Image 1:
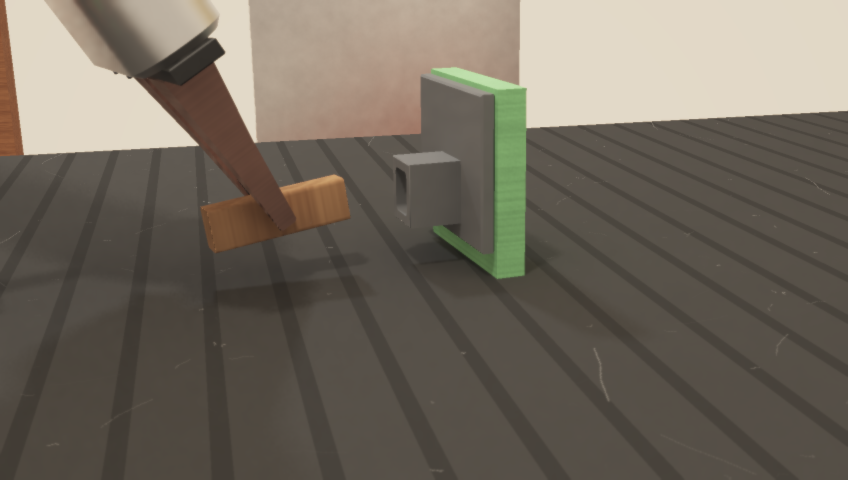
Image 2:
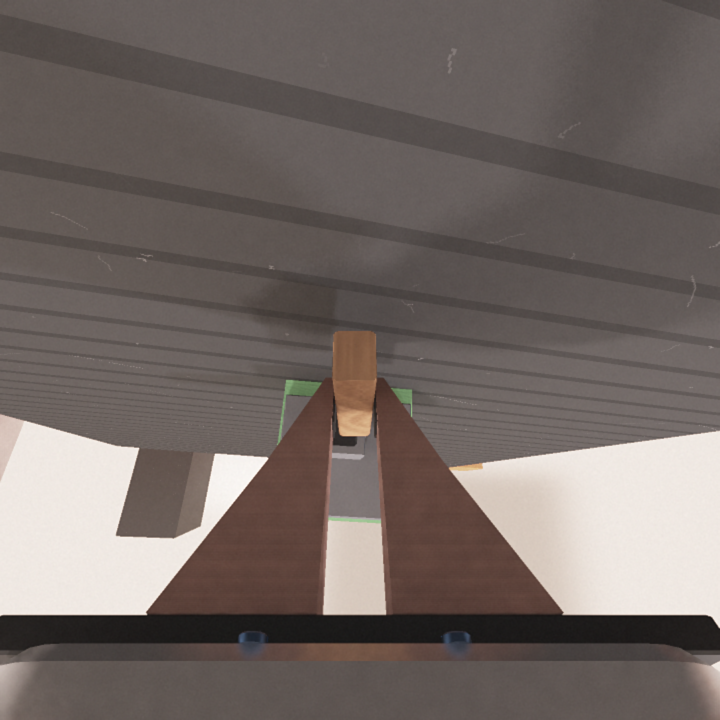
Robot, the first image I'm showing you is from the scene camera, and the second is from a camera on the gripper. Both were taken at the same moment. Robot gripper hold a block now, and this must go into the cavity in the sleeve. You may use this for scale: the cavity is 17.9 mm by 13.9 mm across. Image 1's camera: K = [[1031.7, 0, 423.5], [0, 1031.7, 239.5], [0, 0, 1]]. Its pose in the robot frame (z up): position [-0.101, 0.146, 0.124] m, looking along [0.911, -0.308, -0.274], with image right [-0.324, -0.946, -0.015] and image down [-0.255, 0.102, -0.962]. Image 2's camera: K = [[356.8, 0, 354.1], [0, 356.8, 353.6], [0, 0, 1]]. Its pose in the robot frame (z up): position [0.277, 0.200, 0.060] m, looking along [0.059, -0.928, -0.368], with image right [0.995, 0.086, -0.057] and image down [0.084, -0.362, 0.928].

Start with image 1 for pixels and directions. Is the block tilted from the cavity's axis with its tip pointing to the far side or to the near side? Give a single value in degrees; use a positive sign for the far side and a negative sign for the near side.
+3.5
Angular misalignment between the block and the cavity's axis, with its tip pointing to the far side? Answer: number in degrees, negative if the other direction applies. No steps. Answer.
+3.5
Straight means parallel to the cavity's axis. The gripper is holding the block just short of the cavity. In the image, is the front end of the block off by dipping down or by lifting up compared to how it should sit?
up
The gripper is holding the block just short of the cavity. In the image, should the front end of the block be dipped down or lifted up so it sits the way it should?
down
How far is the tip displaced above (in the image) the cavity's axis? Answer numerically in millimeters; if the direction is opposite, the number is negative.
+0.1
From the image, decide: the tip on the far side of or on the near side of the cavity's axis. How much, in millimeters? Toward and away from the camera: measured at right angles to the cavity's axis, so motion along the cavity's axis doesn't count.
Far side, 3.3 mm
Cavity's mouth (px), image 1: (401, 191)
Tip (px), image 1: (342, 196)
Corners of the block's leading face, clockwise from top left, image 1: (333, 173), (343, 178), (351, 219), (340, 214)
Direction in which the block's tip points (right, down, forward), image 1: [0.90, -0.25, 0.35]
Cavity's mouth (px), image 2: (343, 427)
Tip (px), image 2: (354, 416)
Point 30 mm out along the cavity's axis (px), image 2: (347, 414)
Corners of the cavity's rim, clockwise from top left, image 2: (330, 408), (358, 410), (356, 446), (327, 444)
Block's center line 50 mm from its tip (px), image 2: (354, 362)
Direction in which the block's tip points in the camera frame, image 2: [0.00, 0.48, 0.88]
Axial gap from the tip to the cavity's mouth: 23.7 mm
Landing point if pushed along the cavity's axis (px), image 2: (350, 426)
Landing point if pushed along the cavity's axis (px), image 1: (398, 191)
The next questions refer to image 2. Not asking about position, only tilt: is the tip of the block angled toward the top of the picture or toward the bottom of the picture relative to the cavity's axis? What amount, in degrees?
Down, 7.6°
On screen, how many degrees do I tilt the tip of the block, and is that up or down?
7.6°, up
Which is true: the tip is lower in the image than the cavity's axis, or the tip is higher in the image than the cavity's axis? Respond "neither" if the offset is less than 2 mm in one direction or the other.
neither
